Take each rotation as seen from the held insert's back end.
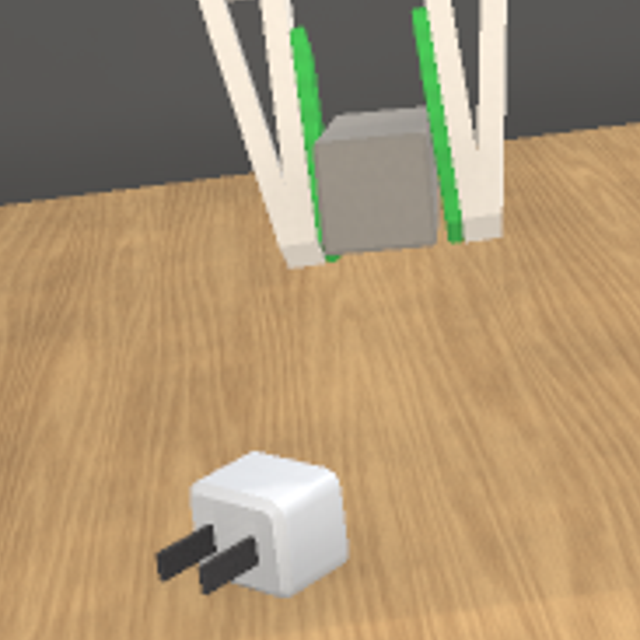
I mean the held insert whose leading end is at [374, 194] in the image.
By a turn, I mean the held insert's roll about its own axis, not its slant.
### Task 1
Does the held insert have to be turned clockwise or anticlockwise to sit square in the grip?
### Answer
clockwise
